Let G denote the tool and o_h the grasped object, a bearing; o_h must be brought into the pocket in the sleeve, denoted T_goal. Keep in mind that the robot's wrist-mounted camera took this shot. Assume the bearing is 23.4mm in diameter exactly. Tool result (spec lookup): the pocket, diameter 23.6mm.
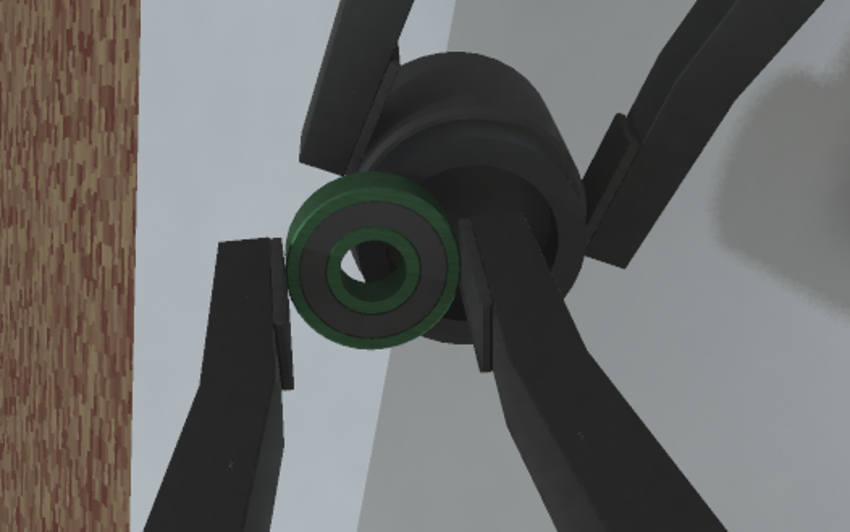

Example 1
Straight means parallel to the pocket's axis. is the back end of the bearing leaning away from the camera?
no
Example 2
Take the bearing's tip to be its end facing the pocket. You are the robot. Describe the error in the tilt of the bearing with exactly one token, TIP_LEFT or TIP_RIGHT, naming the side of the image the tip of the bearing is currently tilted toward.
TIP_LEFT
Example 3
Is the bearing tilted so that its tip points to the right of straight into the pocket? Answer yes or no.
no
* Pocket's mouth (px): (471, 245)
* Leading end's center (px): (369, 252)
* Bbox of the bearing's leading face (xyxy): [285, 171, 454, 329]
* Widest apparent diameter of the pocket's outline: 173 px
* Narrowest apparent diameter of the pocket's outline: 154 px
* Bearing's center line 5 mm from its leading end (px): (372, 265)
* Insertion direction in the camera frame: [0.07, -0.45, 0.89]
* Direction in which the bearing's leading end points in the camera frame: [0.03, -0.40, 0.92]
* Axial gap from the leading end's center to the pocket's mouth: 2 mm
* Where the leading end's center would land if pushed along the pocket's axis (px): (369, 245)
